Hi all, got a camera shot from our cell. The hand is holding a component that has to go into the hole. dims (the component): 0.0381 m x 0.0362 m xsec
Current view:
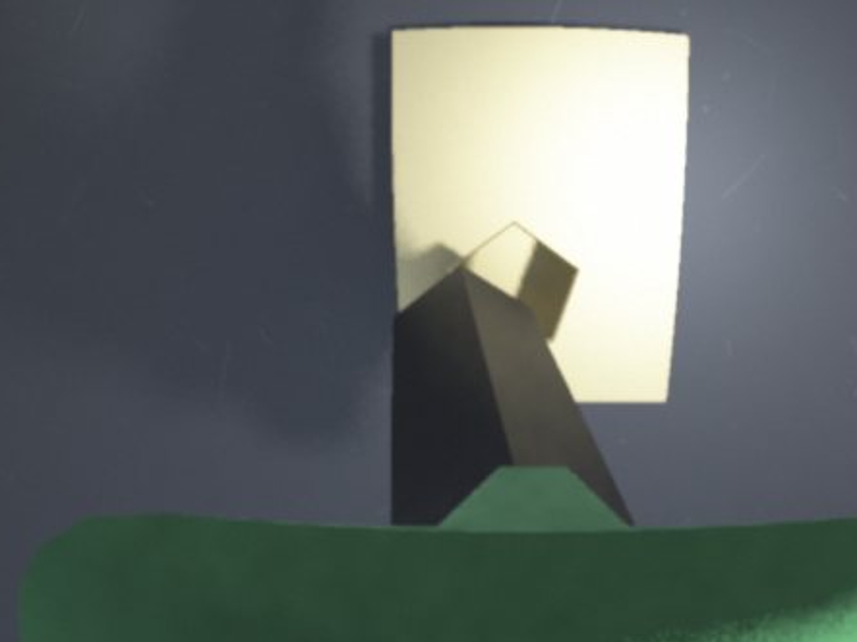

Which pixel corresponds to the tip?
[463, 332]
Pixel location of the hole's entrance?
[514, 289]
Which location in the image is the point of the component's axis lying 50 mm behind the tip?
[484, 430]
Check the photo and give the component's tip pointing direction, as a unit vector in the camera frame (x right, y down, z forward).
[-0.19, -0.46, 0.87]
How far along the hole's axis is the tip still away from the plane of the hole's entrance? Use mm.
Can't tell exactly from nearly end-on: probably 7 to 28 mm. A look from the side would settle it.
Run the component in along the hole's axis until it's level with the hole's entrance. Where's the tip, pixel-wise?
[469, 308]
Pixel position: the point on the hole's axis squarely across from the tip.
[513, 311]
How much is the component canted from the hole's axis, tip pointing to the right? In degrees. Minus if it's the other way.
-11
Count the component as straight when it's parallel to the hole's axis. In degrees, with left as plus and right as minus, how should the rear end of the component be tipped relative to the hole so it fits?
+11°
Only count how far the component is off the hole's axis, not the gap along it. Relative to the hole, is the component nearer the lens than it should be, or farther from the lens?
Farther
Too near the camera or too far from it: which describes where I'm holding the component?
Too far from it.
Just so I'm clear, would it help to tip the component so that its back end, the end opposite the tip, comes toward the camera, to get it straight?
Yes
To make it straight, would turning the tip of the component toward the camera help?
No
